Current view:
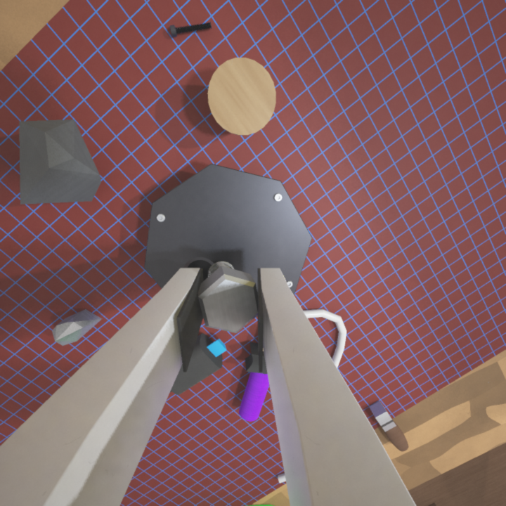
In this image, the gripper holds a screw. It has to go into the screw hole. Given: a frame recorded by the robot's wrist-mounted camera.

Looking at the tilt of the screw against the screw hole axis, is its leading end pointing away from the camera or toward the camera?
Away
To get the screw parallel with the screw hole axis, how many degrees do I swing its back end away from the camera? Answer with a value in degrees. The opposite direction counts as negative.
4.7
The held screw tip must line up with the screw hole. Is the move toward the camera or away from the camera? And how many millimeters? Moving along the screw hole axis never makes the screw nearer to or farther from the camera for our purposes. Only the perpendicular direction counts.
Away, 2.9 mm
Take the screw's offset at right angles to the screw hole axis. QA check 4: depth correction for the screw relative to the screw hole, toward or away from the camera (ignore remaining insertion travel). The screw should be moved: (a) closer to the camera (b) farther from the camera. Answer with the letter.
b
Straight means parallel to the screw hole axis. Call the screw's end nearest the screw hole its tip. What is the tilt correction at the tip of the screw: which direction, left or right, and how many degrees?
Right, 6.3°
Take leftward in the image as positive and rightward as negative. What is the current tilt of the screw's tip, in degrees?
6.3°
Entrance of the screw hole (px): (200, 273)
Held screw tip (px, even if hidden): (221, 273)
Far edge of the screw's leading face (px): (219, 285)
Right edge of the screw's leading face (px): (233, 275)
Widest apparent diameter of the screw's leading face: 25 px
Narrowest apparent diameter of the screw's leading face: 23 px
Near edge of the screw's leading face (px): (223, 261)
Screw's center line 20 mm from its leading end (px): (225, 286)
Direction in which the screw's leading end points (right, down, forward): [-0.21, -0.25, 0.94]
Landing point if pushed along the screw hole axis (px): (221, 272)
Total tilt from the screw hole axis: 7.9°
